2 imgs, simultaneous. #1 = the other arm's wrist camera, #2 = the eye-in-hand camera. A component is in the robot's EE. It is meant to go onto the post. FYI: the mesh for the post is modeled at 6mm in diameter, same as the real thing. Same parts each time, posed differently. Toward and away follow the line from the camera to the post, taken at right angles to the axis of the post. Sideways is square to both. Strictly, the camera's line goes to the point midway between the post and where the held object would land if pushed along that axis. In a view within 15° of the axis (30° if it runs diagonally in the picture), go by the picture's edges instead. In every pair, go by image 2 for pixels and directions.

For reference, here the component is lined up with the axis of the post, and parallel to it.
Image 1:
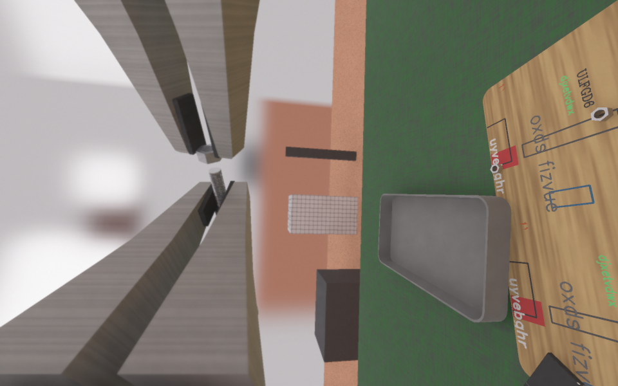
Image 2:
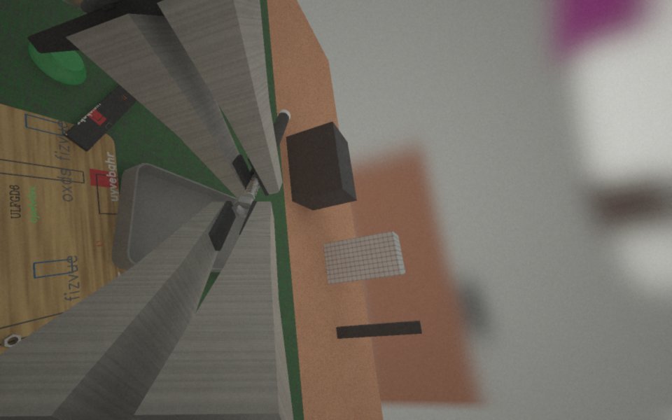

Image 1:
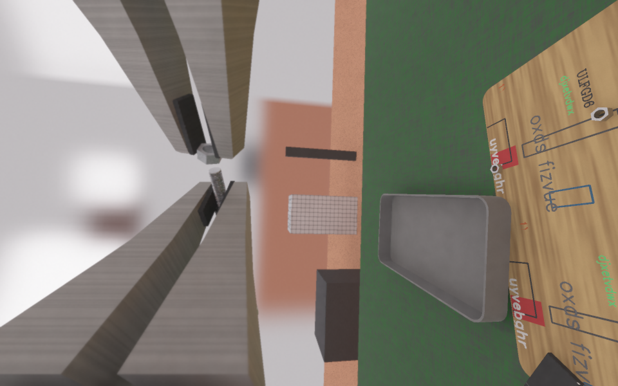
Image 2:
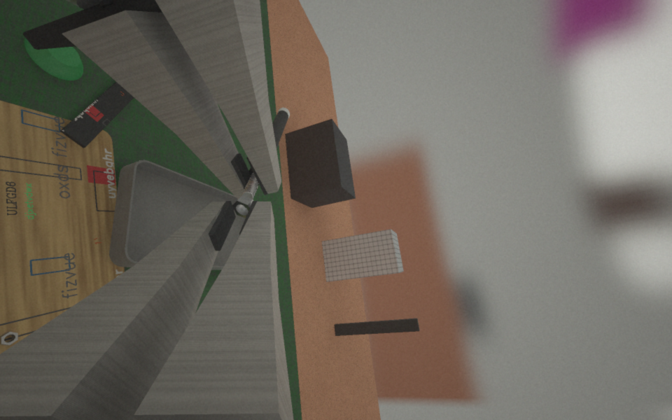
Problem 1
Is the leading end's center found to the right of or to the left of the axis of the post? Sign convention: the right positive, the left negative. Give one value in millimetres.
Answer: +1
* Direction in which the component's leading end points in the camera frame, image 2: [0.27, -0.59, 0.76]

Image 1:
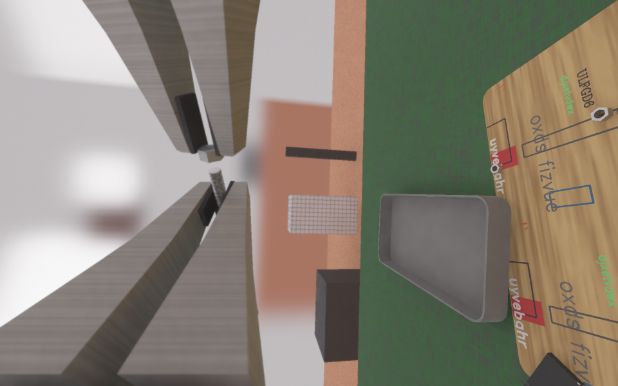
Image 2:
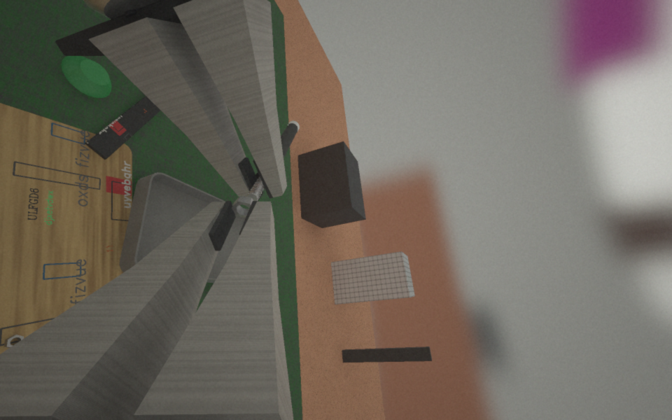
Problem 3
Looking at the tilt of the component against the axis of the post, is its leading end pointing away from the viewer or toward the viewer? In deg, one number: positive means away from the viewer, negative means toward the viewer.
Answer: -2
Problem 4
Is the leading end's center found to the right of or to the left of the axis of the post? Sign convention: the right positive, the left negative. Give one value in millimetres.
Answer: -1
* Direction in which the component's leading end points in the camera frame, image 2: [-0.01, -0.61, 0.79]

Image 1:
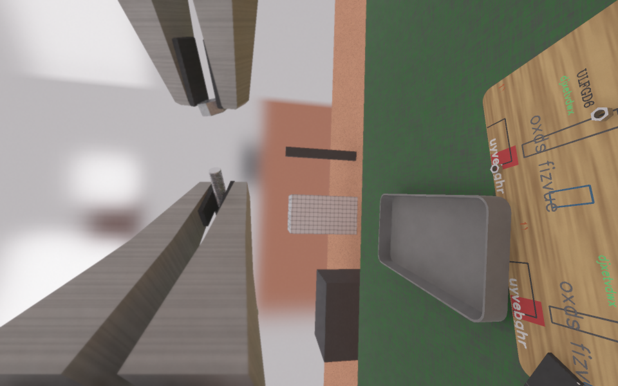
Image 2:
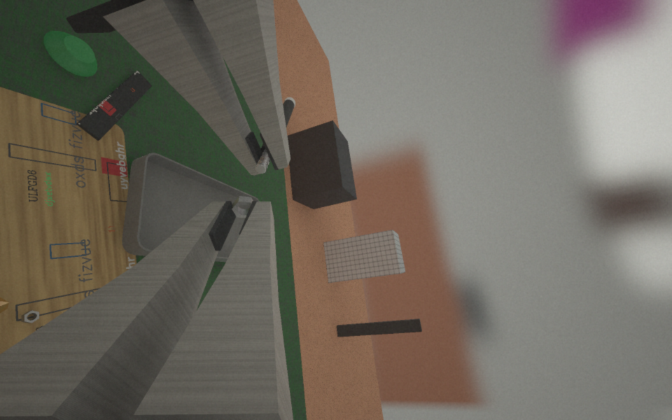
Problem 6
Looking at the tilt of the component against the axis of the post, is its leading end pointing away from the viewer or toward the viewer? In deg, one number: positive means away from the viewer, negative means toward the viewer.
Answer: +6
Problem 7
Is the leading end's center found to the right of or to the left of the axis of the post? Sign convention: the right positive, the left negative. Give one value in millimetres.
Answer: 0
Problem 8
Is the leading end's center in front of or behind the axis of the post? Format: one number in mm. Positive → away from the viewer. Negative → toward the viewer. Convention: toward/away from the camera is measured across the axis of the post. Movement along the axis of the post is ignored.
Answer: +7
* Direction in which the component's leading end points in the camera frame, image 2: [-0.22, -0.59, 0.78]
